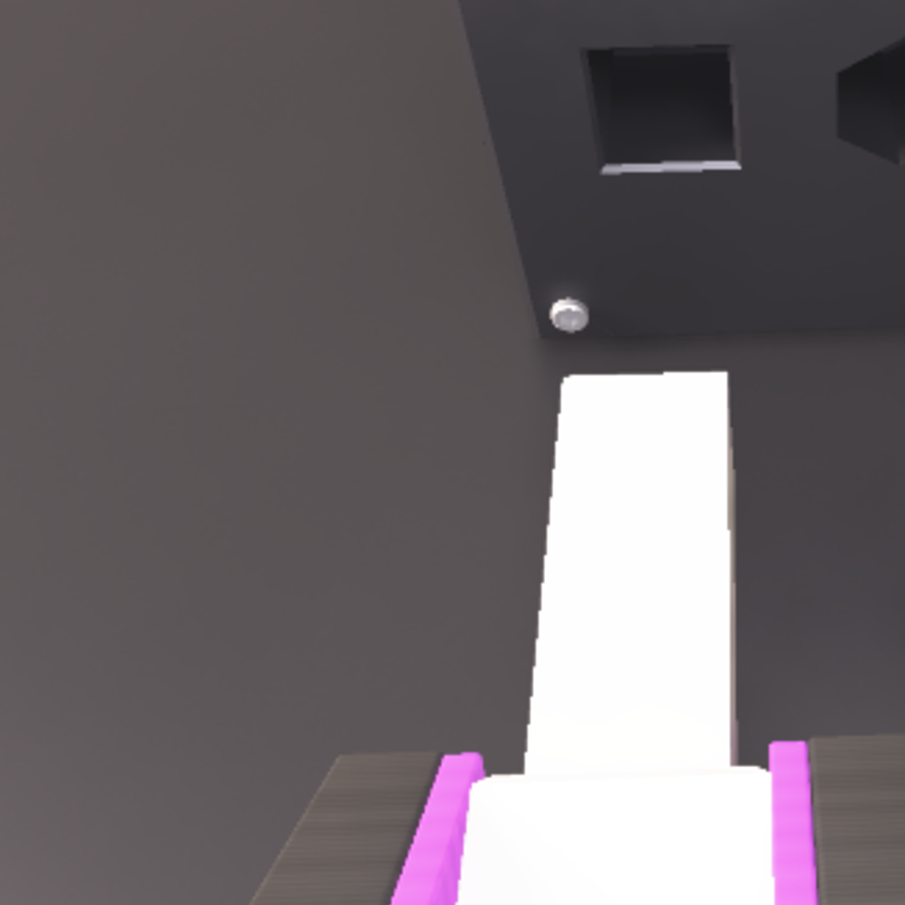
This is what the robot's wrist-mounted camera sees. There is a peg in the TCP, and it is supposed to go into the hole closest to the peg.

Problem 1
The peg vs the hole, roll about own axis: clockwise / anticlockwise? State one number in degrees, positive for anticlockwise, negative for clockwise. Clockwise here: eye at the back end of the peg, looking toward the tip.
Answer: -1
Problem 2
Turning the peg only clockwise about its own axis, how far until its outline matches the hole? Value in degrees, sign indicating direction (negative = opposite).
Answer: -1
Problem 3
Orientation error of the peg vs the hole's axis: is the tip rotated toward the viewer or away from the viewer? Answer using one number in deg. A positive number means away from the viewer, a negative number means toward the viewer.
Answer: 0
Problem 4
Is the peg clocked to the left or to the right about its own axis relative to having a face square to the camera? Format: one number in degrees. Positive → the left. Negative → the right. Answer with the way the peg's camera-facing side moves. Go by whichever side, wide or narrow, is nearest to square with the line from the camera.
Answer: +7
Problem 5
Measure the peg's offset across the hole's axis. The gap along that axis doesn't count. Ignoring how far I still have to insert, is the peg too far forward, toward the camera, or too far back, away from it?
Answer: It's too far back.
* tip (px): x=652, y=427
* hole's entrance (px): x=664, y=111
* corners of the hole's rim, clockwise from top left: x=586, y=54, x=728, y=49, x=735, y=164, x=604, y=168
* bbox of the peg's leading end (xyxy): [563, 372, 733, 477]
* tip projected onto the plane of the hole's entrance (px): x=664, y=145
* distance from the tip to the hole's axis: 4.2 mm
